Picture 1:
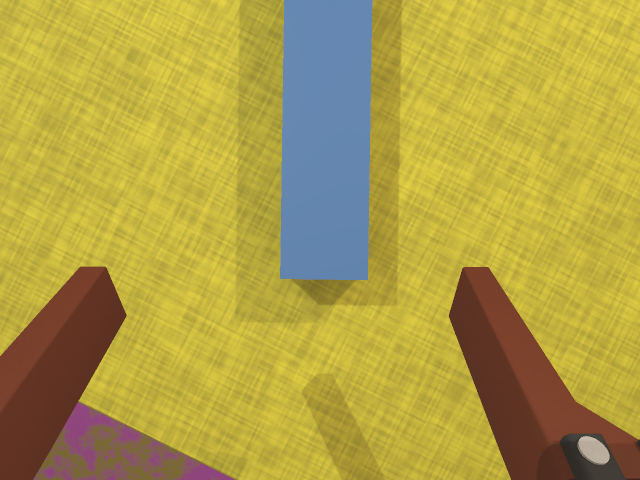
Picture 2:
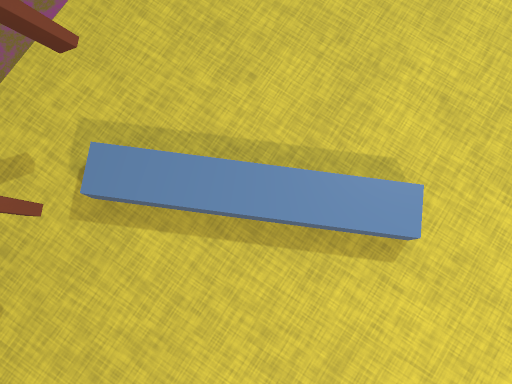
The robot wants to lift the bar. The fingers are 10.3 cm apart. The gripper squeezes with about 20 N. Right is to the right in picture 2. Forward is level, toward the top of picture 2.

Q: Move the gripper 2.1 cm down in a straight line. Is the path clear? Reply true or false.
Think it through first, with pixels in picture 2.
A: Path of the gripper's tip: [52, 124] to [66, 134]
Height above the table: 9.2 cm to 7.1 cm
Nothing is in the way.
Answer: true
